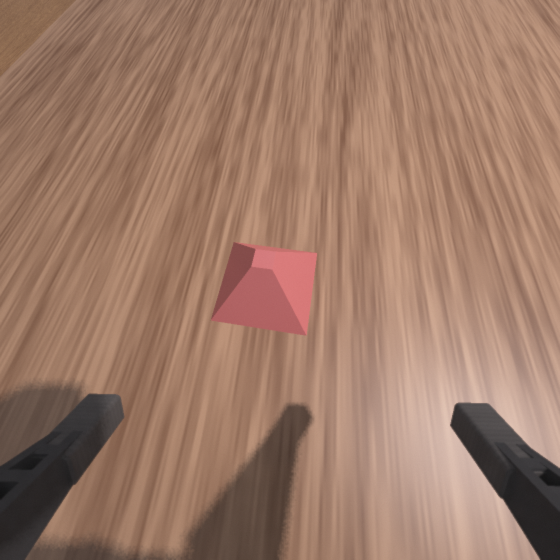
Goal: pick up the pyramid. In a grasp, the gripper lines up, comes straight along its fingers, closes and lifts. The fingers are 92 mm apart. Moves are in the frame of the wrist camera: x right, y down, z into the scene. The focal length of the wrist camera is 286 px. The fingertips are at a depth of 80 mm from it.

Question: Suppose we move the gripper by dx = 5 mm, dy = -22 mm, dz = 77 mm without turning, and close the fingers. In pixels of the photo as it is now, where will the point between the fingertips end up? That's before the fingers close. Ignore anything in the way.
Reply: [291, 307]

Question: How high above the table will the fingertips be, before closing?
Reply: 11 mm

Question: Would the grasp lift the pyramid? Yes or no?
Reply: No
